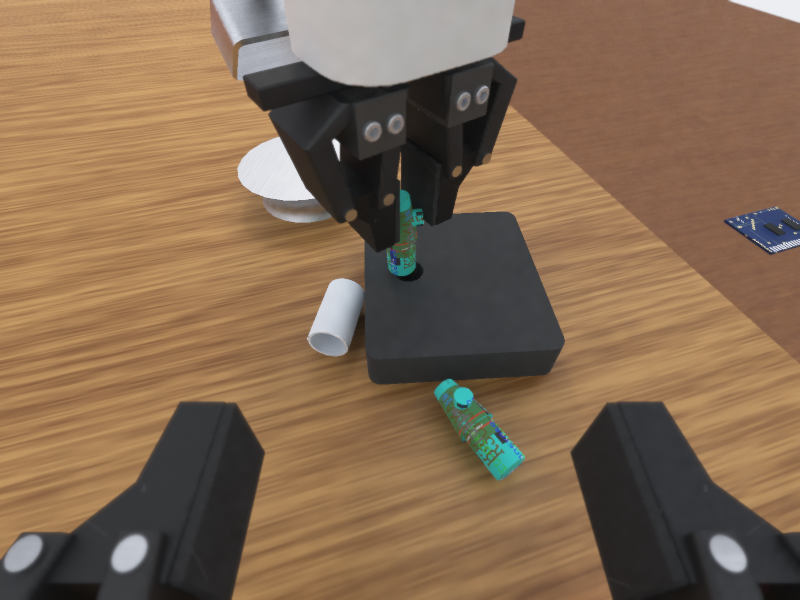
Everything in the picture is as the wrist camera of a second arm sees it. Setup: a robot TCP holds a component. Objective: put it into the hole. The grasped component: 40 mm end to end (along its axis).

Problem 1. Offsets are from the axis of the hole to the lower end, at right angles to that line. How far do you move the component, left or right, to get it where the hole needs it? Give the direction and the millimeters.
3 mm right
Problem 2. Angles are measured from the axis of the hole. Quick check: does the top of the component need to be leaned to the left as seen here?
No.
